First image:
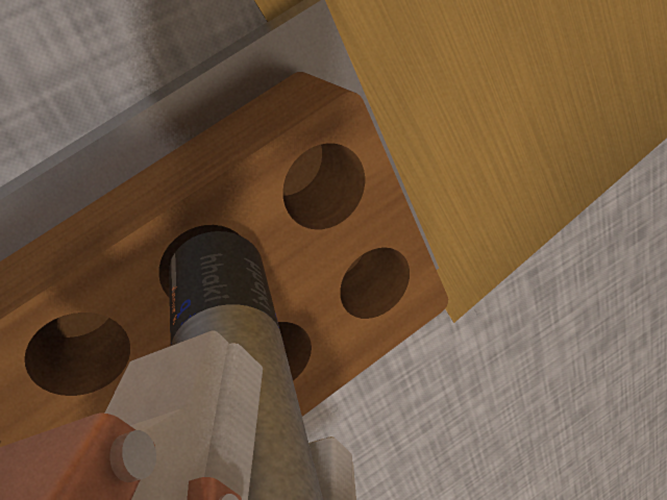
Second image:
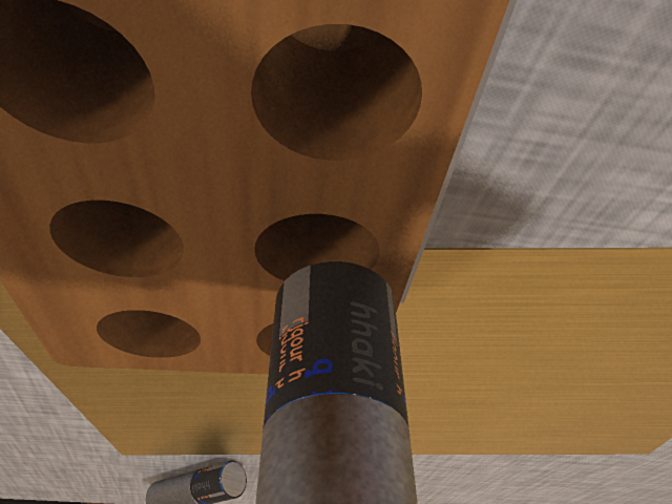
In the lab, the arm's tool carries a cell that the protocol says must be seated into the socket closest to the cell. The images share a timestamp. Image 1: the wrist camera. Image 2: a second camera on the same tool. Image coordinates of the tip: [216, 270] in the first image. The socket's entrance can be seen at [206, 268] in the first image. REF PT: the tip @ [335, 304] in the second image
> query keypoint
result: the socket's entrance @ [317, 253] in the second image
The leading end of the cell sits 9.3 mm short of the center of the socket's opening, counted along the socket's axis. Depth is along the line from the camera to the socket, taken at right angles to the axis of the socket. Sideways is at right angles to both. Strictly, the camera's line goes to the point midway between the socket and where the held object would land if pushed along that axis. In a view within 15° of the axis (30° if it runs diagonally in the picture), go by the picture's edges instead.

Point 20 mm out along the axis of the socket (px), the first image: [230, 307]
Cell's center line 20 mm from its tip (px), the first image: [224, 326]
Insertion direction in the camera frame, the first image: [-0.43, -0.40, 0.81]
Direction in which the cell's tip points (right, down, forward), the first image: [-0.24, -0.53, 0.81]
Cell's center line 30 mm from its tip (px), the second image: [336, 460]
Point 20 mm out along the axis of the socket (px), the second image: [315, 353]
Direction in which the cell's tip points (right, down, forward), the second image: [-0.01, -0.65, 0.76]
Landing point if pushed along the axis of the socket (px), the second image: [335, 260]
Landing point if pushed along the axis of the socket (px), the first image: [206, 253]

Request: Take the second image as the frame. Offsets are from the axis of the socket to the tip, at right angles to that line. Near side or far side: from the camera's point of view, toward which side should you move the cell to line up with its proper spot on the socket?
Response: Near side

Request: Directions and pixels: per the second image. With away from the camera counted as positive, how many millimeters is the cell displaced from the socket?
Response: 2.3 mm

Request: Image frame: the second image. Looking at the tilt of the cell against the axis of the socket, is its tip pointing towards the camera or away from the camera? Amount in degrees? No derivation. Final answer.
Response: Away, 13 degrees

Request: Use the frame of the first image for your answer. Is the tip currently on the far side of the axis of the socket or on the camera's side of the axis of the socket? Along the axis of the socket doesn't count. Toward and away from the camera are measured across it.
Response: Camera's side
